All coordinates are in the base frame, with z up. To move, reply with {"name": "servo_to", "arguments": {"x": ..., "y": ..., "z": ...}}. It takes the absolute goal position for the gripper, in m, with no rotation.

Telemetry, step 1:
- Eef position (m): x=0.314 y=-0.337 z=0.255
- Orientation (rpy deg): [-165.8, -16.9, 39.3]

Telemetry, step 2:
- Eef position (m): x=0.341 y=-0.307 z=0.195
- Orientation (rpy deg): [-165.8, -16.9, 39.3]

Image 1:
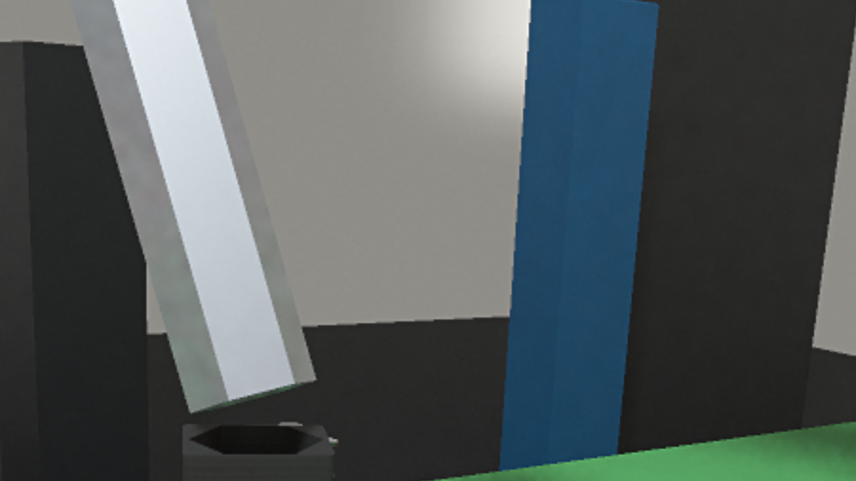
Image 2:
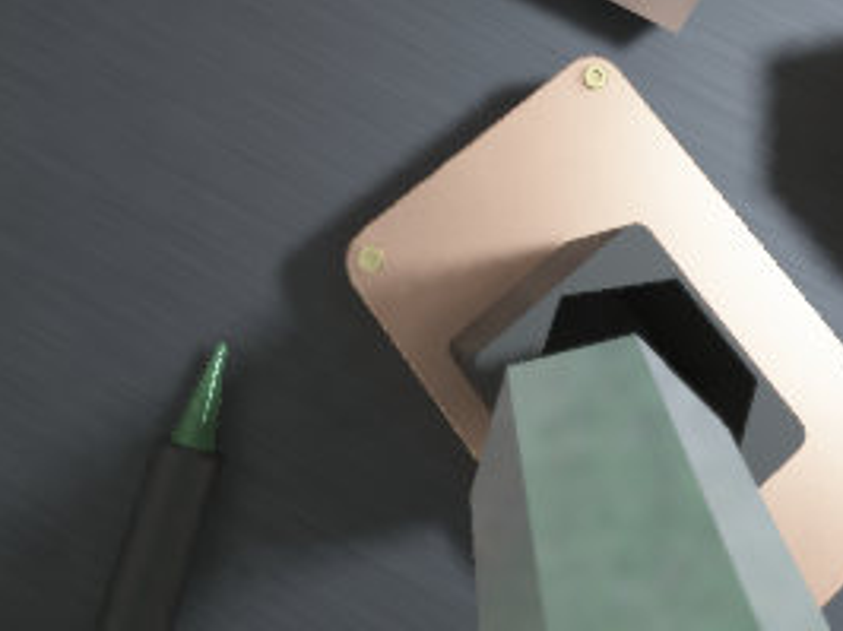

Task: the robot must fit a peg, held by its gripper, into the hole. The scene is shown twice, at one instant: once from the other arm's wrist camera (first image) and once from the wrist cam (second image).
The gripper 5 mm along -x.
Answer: {"name": "servo_to", "arguments": {"x": 0.336, "y": -0.307, "z": 0.195}}

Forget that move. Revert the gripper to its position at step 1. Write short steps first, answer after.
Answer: Now at x=0.341 y=-0.307 z=0.195
Move by x=-0.027 y=-0.030 z=0.060
x: 0.341 - 0.027 = 0.314
y: -0.307 - 0.030 = -0.337
z: 0.195 + 0.060 = 0.255
Answer: {"name": "servo_to", "arguments": {"x": 0.314, "y": -0.337, "z": 0.255}}
